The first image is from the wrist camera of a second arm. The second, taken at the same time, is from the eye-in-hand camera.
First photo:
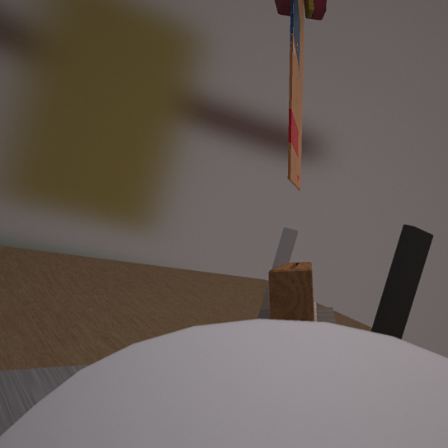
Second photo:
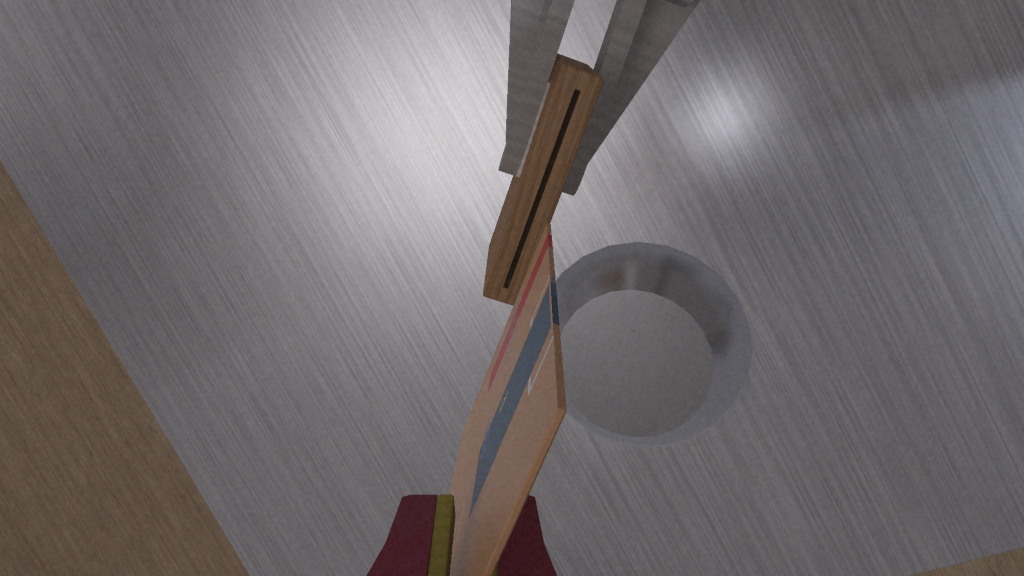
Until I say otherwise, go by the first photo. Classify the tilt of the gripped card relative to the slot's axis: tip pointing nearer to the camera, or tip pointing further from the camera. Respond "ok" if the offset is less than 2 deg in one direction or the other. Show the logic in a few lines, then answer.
Tip at (295, 186)
50 mm back along its center line: (297, 51)
If it were straight, that would be at (290, 57)
The difference has a component of 6.3 px nearer to the camera
At about 1.34 px/mm, that's 6.3 / 1.34 = 4.7 mm
Its back end leans asin(4.7 / 50) = 5° that way, so its tip points further from the camera
So: Further
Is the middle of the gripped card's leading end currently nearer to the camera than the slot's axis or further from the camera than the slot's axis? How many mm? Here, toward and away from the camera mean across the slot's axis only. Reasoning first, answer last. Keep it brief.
The first photo: tip at (295, 186), slot at (295, 264)
The second photo: tip at (504, 332), slot at (539, 194)
Let g be the gap along the axis, d the offset away from the first photo's camera, and s the offset to the right in the first photo
s ≈ 1.1 mm
In the first photo it looks 30.5 mm out along the axis: 1.0 g + 0.03 d = 30.5
In the second photo it looks 29.9 mm out along the axis: 0.26 g + 0.89 d - 0.38 s = 29.9
Solving: g = 29.7 mm, d = 25.4 mm
So: 25.4 mm further
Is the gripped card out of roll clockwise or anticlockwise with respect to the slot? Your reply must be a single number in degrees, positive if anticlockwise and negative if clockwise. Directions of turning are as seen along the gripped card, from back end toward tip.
-2
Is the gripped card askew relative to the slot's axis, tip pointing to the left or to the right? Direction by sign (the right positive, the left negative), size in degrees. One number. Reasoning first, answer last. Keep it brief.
Tip at (295, 186)
50 mm back along its center line: (297, 51)
If it were straight, that would be at (290, 57)
The difference has a component of 7.5 px to the right
At about 2.62 px/mm, that's 7.5 / 2.62 = 2.9 mm
Its back end leans asin(2.9 / 50) = 3° that way, so its tip points to the left
So: -3
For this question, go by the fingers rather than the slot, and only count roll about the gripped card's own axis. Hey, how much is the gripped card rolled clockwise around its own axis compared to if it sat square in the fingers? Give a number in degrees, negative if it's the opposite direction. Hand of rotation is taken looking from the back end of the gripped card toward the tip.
21
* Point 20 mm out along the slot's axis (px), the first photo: (292, 202)
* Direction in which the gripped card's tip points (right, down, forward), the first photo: [-0.02, 1.00, 0.08]
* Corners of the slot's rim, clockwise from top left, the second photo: (573, 92), (579, 94), (509, 286), (503, 284)
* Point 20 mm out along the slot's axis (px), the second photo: (541, 218)
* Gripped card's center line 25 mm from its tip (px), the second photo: (498, 378)
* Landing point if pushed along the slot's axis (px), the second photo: (507, 282)
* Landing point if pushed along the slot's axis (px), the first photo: (298, 262)
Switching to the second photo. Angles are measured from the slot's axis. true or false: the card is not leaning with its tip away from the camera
false
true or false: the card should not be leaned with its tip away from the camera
true
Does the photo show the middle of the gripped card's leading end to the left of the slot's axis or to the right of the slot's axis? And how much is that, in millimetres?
8.8 mm left
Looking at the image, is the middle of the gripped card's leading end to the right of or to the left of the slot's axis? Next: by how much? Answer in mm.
8.8 mm left
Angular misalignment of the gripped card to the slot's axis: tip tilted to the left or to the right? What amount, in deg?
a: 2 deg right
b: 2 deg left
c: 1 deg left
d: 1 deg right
a
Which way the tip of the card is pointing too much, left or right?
It points too much to the right.
